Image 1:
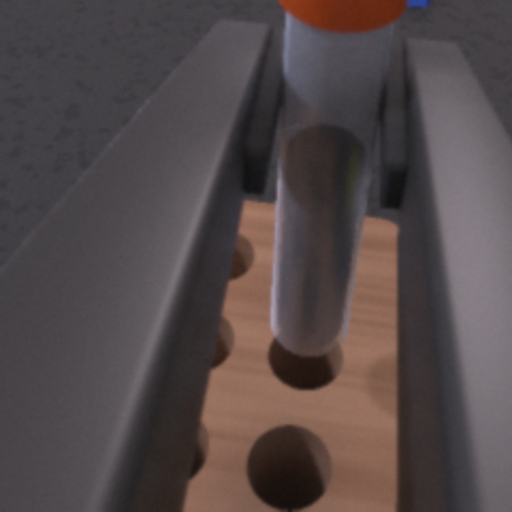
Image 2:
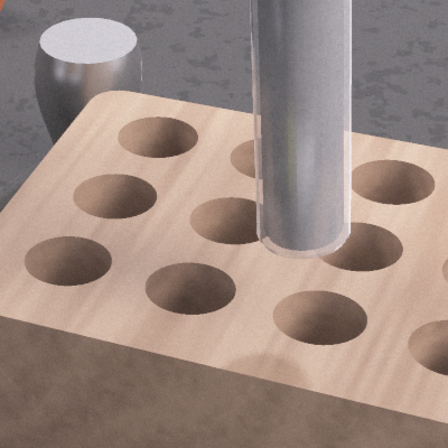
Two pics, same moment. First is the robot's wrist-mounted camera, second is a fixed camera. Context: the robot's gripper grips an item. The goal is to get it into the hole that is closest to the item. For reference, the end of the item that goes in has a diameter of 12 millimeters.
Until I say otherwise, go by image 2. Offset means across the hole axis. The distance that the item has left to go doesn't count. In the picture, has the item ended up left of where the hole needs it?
Yes
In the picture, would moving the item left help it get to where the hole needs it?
No
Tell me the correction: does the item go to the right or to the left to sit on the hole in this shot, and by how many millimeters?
To the right, 3 millimeters
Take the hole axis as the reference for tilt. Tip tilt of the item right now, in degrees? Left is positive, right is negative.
-5°
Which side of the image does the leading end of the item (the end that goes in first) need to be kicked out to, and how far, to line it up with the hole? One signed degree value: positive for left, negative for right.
5°
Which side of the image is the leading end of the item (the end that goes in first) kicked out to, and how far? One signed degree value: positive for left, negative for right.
-5°
